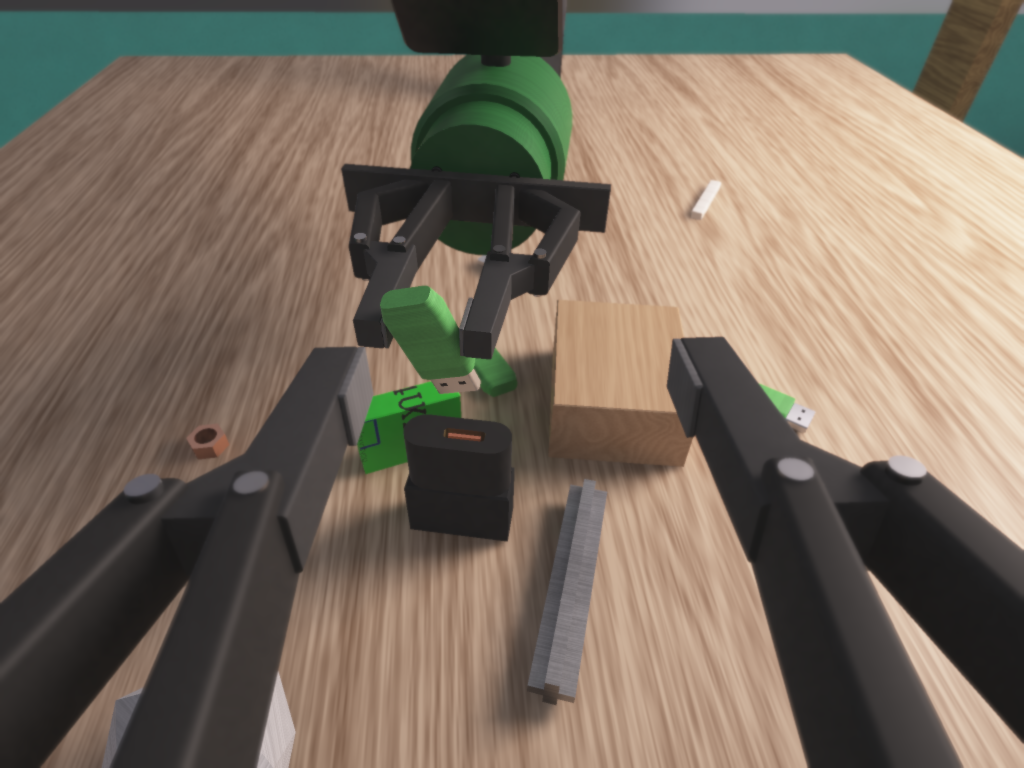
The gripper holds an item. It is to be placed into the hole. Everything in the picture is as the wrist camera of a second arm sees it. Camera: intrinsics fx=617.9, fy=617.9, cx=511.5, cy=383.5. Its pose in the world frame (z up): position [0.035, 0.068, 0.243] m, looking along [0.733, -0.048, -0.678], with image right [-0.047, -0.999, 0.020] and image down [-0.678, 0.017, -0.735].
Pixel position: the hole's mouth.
(464,434)
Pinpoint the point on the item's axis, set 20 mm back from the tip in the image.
(439,353)
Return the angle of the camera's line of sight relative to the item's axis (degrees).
43
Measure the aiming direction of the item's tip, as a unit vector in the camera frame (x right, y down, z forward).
[0.29, 0.59, 0.75]
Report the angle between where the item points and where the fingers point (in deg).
100
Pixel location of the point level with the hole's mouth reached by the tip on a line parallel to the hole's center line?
(462,435)
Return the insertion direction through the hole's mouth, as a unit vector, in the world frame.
[0.00, 0.00, -1.00]
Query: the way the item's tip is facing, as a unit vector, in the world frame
[0.14, -0.32, -0.94]
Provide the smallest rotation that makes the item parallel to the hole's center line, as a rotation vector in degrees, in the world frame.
[19, 8, 0]
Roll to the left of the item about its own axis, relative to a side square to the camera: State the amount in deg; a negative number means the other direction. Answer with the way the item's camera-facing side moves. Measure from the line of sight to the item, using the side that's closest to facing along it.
+33
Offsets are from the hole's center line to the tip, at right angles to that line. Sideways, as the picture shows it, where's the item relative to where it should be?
Too far left
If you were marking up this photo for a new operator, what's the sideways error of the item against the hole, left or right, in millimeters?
Left, 1 mm
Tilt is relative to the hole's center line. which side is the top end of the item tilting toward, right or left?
left
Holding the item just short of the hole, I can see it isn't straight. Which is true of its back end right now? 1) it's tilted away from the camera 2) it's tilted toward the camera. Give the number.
2
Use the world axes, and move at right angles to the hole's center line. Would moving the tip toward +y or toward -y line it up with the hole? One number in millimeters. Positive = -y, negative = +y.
+1
